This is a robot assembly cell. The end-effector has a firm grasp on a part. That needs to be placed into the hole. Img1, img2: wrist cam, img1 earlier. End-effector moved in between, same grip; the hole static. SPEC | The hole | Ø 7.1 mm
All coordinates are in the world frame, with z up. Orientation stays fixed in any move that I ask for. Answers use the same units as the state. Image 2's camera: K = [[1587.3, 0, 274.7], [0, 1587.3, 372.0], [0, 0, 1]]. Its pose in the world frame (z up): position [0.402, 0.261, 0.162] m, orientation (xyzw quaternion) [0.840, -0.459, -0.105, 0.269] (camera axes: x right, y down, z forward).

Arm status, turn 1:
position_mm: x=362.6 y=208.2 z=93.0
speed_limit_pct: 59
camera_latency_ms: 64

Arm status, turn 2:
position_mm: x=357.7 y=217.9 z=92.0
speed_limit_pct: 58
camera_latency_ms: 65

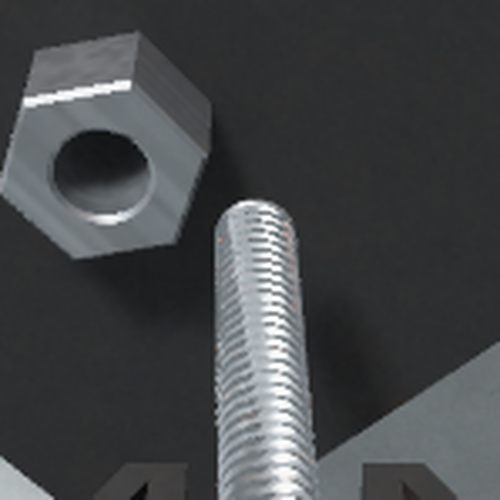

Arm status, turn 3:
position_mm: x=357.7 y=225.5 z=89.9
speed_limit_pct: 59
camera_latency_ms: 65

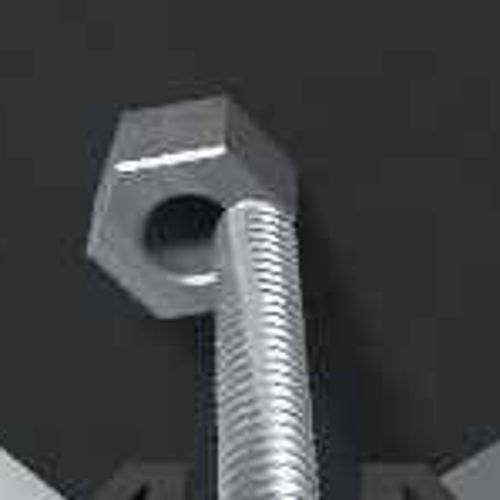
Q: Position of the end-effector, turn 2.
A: x=357.7 y=217.9 z=92.0
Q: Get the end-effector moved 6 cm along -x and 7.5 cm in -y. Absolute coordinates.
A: x=297.7 y=150.5 z=89.9
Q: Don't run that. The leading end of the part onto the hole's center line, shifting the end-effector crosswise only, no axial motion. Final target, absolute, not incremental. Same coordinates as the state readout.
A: x=354.4 y=229.0 z=89.5
